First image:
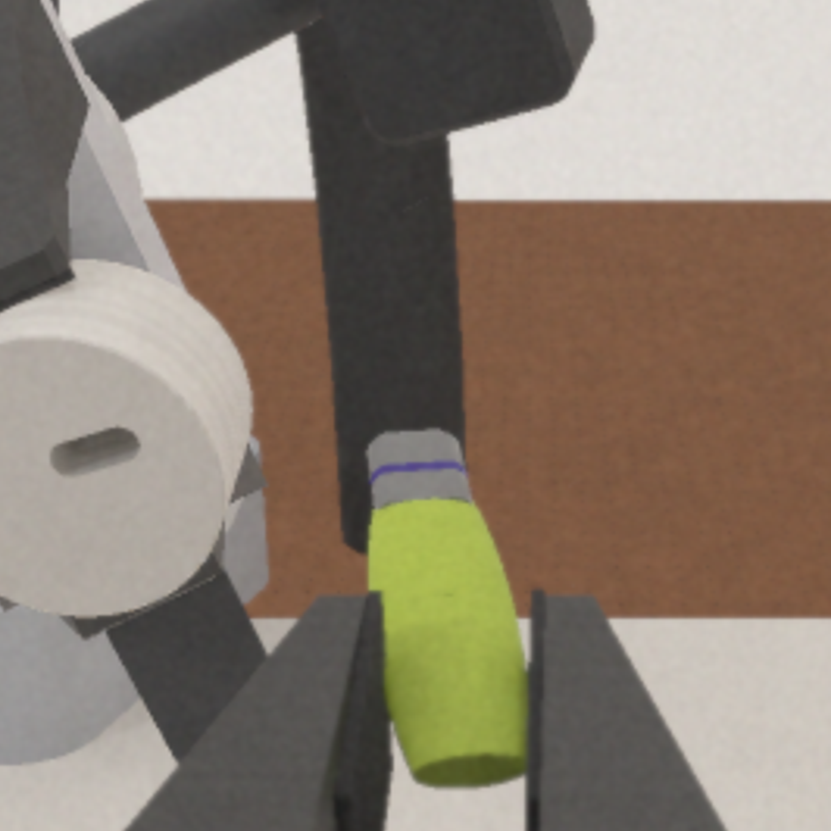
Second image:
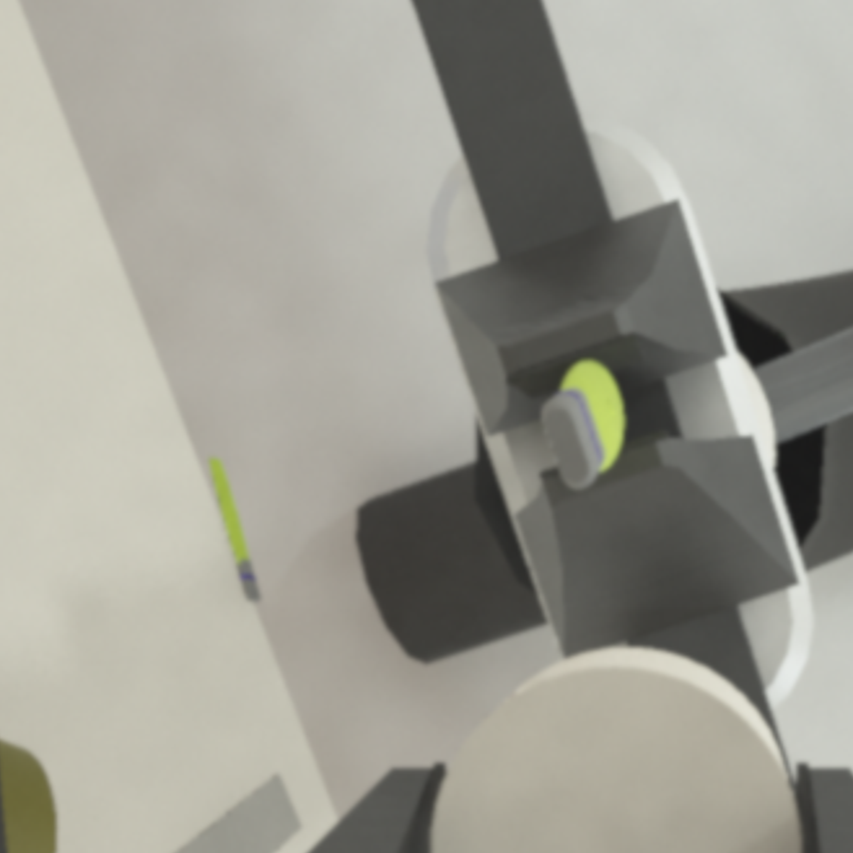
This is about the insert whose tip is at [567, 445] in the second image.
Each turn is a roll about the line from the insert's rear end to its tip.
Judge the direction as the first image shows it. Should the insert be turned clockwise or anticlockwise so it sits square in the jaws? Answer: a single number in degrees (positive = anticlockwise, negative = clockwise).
0
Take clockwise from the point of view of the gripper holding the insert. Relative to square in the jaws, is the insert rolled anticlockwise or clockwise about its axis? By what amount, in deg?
0°
